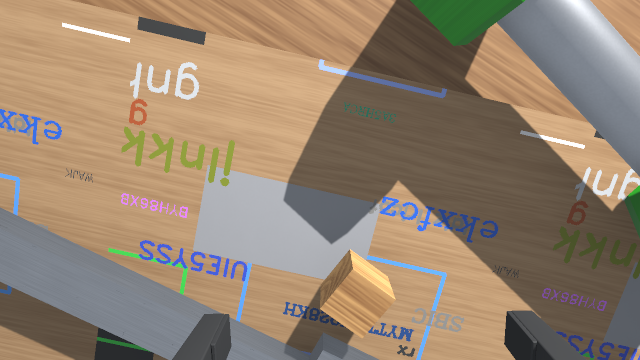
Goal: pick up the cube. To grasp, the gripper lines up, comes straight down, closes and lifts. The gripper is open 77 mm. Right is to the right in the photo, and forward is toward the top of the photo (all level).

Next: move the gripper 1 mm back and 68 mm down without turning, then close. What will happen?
A finger catches its edge, and pushes it aside.

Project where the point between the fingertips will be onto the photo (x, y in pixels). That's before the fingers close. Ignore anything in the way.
(352, 245)

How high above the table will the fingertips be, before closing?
3 mm

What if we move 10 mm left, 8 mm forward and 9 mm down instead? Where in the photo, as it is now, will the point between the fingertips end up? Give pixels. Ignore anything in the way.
(331, 286)

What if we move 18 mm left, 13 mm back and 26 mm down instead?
(308, 319)

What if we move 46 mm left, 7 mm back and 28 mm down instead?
(230, 302)

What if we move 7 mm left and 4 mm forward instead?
(342, 316)

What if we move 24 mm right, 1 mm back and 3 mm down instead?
(448, 328)

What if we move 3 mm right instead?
(377, 328)

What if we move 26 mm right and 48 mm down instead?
(420, 262)
